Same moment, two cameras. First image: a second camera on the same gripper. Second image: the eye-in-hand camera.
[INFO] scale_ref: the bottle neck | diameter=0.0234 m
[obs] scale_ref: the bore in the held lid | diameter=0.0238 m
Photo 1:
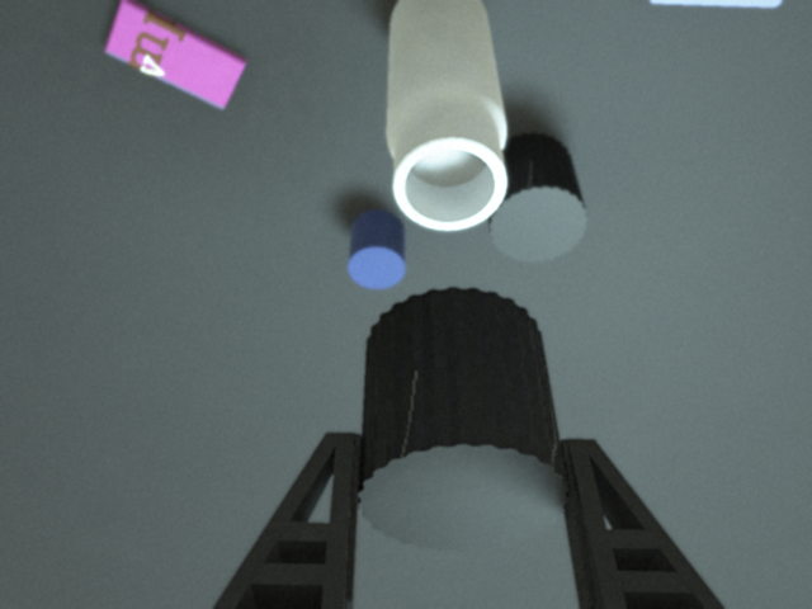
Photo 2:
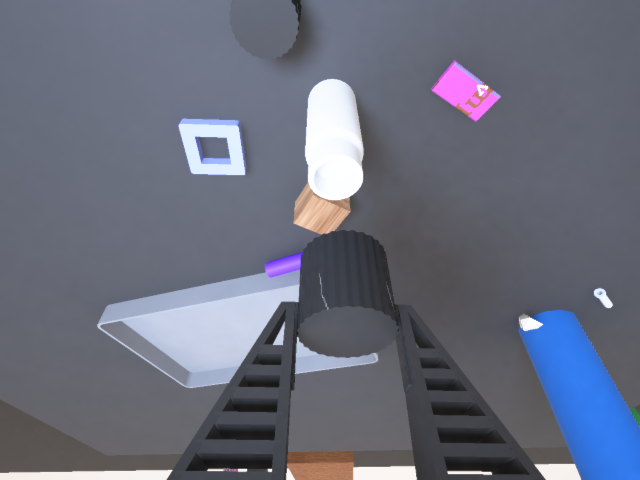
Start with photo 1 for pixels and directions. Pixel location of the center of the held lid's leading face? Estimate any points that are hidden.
(453, 349)
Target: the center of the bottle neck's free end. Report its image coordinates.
(449, 187)
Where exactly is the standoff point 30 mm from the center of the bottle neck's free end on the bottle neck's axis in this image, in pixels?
(456, 288)
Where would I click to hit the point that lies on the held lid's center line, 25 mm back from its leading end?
(461, 484)
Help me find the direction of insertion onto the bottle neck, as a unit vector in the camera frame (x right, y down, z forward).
[0.00, -0.72, 0.70]
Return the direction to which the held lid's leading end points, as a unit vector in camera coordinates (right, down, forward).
[0.00, -0.72, 0.70]
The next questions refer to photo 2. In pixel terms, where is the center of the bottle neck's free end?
(335, 179)
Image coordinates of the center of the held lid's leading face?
(343, 260)
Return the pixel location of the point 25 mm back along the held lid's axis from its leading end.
(347, 325)
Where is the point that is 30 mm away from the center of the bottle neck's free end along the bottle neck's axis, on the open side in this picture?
(338, 228)
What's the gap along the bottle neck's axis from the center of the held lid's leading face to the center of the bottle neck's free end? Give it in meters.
0.045 m
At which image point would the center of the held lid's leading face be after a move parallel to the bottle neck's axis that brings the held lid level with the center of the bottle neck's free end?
(338, 180)
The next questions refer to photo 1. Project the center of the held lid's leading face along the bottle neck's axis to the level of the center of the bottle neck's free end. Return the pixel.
(444, 184)
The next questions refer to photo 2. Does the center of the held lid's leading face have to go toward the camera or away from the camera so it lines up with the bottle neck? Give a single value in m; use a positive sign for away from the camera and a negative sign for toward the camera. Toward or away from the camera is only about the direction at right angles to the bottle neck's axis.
-0.001
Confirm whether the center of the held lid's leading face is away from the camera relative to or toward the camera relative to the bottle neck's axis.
away
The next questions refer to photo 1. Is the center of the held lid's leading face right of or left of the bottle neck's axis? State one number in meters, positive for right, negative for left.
-0.001
